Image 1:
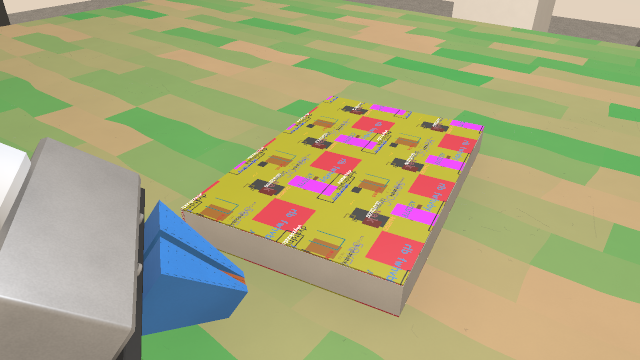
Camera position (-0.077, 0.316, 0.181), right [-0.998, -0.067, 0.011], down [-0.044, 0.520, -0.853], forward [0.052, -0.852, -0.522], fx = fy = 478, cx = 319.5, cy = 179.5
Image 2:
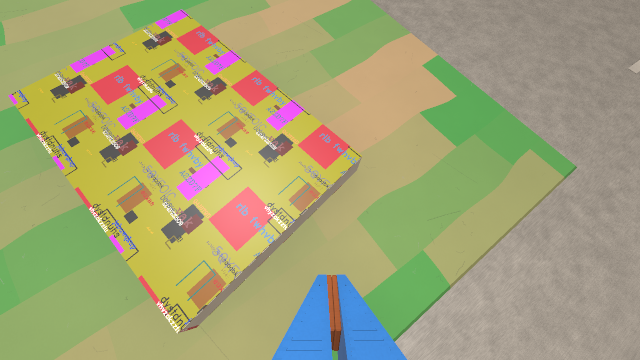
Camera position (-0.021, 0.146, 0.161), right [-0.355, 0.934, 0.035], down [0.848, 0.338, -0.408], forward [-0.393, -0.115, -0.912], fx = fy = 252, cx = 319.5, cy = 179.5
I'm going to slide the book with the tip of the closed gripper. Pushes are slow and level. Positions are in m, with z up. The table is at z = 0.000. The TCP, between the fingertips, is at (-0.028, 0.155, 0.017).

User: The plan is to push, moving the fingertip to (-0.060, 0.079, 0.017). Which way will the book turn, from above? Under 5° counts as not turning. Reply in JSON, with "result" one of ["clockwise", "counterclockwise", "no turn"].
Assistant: {"result": "no turn"}

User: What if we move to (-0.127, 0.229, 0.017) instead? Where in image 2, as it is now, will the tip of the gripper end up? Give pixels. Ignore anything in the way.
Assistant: (488, 174)
